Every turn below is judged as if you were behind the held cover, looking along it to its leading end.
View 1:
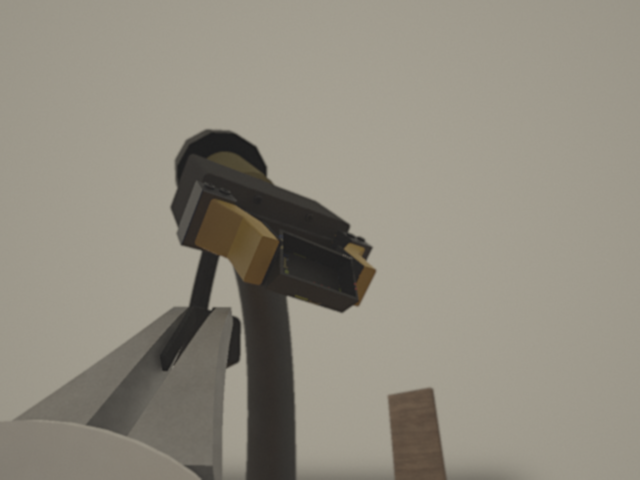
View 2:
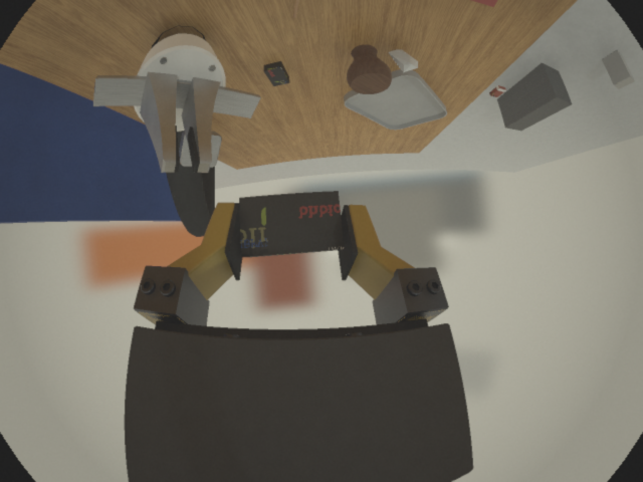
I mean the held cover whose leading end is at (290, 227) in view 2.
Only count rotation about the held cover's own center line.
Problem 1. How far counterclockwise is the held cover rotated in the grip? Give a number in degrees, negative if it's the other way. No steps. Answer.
+5
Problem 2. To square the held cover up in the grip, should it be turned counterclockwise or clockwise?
Clockwise
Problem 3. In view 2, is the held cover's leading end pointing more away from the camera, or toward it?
Away
